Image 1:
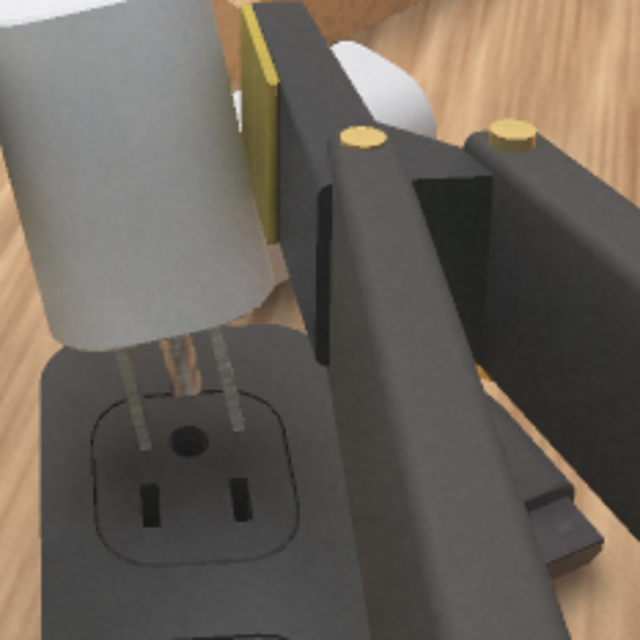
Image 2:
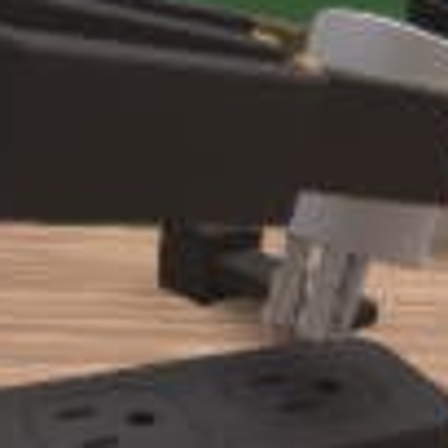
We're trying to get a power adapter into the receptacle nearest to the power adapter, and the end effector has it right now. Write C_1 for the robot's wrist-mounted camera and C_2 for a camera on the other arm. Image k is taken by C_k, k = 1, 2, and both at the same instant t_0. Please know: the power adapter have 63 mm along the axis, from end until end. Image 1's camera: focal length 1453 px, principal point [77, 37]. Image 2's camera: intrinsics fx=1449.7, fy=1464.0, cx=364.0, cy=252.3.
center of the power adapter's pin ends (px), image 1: [189, 412]
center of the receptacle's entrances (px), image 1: [192, 473]
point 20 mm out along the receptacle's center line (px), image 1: [189, 374]
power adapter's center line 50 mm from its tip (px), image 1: [107, 76]
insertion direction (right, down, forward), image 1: [0.07, 0.83, 0.55]
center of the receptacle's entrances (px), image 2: [302, 390]
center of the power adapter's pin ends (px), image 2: [311, 337]
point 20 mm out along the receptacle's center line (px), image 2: [311, 299]
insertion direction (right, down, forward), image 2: [-0.10, 0.93, 0.35]
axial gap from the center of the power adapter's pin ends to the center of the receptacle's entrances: 12 mm
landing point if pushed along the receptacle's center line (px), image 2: [306, 389]
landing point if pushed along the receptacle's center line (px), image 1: [191, 468]
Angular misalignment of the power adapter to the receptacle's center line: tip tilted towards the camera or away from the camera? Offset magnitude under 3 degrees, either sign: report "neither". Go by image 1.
towards
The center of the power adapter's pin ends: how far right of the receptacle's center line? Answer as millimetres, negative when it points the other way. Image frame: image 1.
0
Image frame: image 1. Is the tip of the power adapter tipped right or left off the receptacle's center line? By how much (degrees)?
right, 10.7 degrees
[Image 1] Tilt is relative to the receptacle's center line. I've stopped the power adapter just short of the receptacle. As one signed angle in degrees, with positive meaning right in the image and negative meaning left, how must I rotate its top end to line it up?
10.7°
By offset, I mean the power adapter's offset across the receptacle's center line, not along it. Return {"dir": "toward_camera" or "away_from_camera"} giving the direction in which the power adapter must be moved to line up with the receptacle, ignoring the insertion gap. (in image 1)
{"dir": "toward_camera"}
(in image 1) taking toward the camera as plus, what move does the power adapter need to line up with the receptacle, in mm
+1 mm
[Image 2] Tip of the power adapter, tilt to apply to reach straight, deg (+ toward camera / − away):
-18.6°
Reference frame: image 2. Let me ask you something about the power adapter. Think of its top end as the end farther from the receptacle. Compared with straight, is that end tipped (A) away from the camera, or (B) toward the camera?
A
